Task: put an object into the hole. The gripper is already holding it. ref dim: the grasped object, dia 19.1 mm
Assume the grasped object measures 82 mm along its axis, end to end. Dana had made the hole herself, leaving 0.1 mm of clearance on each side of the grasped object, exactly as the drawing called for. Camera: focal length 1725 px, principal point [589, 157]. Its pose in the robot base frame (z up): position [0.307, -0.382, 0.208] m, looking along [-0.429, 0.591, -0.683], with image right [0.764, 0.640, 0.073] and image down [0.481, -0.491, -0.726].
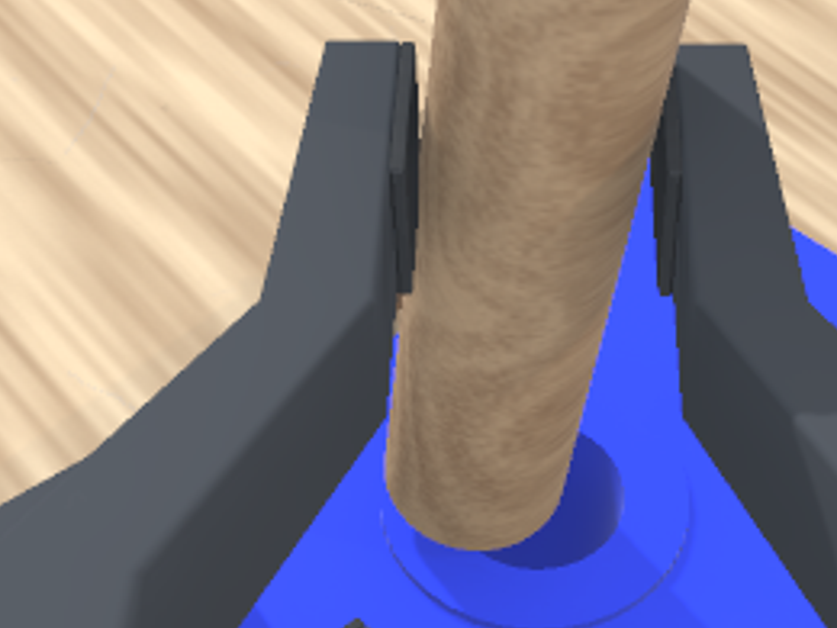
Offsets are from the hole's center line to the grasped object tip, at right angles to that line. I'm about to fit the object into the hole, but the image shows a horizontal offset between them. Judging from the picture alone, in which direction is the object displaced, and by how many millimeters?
Left, 6.6 mm.
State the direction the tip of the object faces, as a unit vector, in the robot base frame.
[-0.11, 0.01, -0.99]
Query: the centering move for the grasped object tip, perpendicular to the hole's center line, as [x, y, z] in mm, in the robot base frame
[5.0, 4.3, 0.0]
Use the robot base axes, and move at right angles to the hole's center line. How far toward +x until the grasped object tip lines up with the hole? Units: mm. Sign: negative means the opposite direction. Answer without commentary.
+5.0
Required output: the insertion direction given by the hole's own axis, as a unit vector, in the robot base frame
[0.00, 0.00, -1.00]
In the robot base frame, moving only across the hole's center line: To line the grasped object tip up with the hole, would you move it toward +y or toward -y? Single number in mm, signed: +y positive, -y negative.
+4.3
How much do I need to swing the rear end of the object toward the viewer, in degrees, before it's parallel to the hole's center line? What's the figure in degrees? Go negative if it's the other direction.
-4
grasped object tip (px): [474, 469]
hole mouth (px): [535, 492]
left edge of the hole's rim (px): [445, 486]
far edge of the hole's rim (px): [539, 421]
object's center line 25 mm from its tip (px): [500, 330]
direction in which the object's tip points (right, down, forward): [-0.15, 0.66, 0.73]
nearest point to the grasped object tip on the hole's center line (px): [537, 472]
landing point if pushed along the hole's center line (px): [473, 490]
